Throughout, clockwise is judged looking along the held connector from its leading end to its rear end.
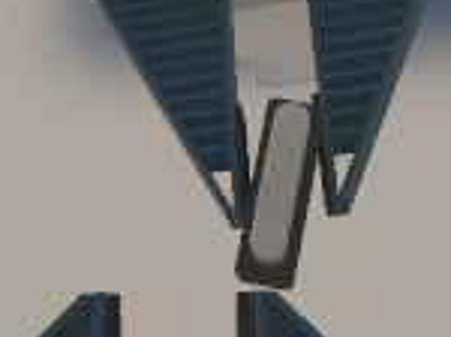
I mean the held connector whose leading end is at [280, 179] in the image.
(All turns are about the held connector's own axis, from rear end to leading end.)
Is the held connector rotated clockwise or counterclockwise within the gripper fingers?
Clockwise
